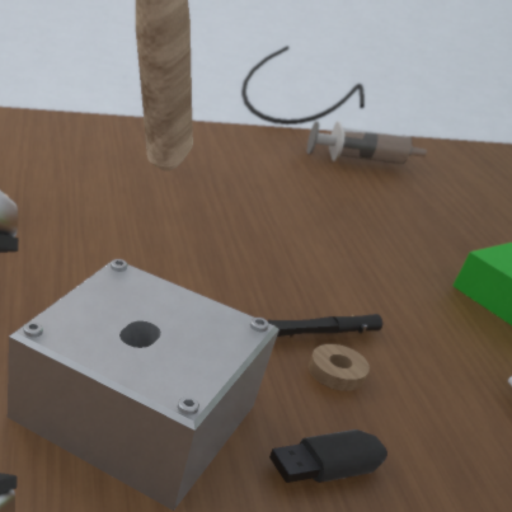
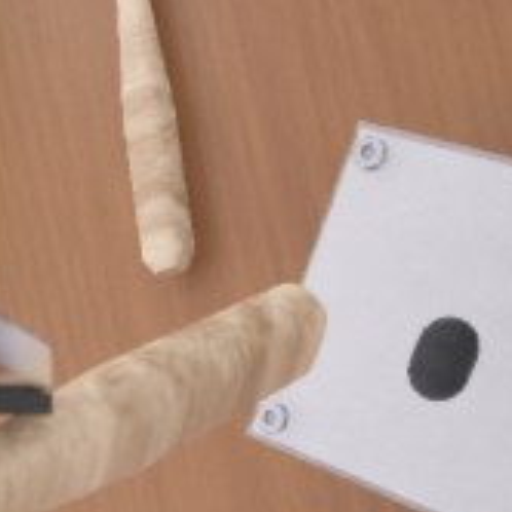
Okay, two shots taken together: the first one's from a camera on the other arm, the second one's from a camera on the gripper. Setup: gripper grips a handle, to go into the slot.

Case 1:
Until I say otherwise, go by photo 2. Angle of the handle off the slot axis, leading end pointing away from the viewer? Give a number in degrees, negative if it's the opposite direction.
-3
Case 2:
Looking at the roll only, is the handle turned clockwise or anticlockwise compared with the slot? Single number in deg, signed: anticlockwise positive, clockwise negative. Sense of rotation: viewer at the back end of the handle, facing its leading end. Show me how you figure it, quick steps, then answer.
Across its leading end, its midline runs from [288, 314] to [323, 335]
Matched to the slot, that would run from [287, 317] to [324, 331]
So it's rolled about 10° clockwise
Answer: -10
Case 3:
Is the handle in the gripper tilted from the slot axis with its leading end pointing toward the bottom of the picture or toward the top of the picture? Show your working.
Leading end at [305, 324]
50 mm back along its center line: [40, 459]
If it were straight, that would be at [79, 267]
The difference has a component of 199.8 px toward the bottom of the picture
At about 10.33 px/mm, that's 199.8 / 10.33 = 19.3 mm
Its back end leans asin(19.3 / 50) = 23° that way, so its leading end points toward the top of the picture
Answer: up
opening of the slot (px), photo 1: [140, 334]
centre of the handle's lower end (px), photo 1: [170, 160]
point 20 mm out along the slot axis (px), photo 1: [149, 281]
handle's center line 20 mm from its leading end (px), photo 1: [166, 98]
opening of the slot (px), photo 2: [443, 359]
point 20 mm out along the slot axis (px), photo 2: [405, 349]
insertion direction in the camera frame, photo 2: [0.55, -0.04, 0.83]
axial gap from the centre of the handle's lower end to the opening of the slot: 58.7 mm
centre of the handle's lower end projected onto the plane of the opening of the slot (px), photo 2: [443, 359]
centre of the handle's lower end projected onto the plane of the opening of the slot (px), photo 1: [140, 334]
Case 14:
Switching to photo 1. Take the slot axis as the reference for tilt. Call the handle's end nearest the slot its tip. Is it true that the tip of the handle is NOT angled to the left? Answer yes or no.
yes
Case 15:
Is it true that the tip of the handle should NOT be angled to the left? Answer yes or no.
no
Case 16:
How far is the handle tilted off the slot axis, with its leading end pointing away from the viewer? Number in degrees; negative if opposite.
21
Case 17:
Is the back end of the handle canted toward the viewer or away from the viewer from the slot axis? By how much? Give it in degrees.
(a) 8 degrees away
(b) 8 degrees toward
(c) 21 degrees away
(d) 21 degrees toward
d
